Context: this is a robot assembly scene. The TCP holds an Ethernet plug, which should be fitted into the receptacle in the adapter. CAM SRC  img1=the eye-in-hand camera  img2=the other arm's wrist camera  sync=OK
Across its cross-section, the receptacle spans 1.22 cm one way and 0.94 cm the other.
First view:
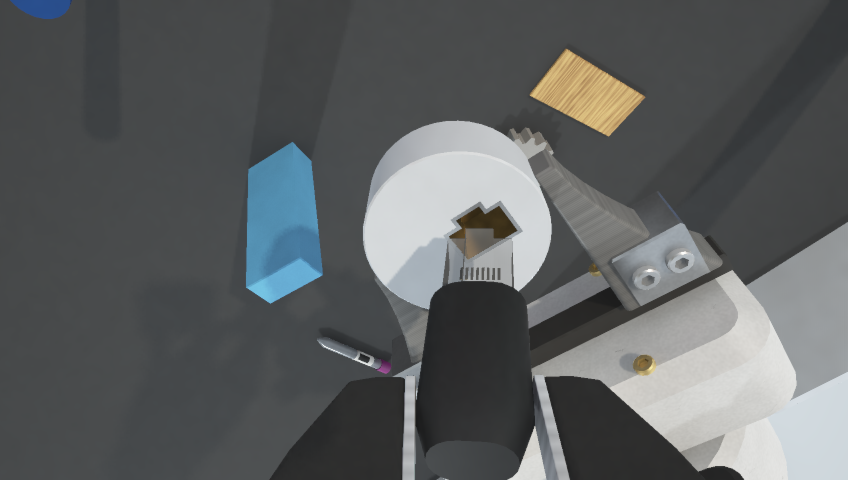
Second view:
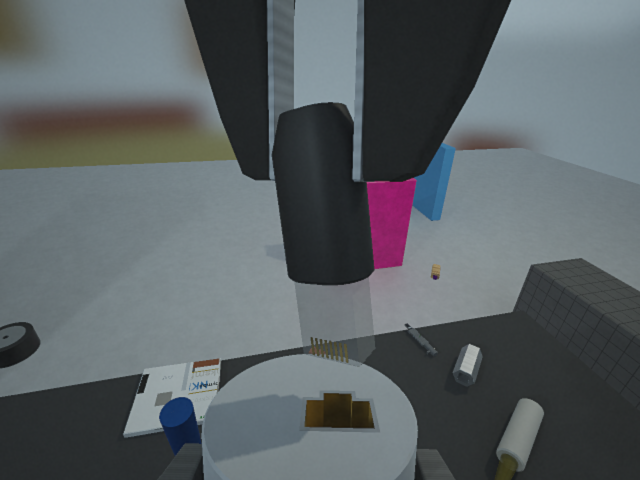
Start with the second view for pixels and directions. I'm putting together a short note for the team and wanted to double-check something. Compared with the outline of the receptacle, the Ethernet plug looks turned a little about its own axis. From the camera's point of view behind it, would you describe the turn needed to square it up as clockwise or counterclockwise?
Counterclockwise
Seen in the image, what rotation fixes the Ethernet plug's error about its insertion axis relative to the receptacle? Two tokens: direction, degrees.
anticlockwise 32
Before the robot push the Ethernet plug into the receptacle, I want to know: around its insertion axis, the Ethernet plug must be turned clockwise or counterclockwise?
Counterclockwise
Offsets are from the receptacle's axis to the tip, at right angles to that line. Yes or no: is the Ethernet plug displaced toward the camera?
No
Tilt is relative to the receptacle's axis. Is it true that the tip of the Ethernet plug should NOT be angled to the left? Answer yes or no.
no
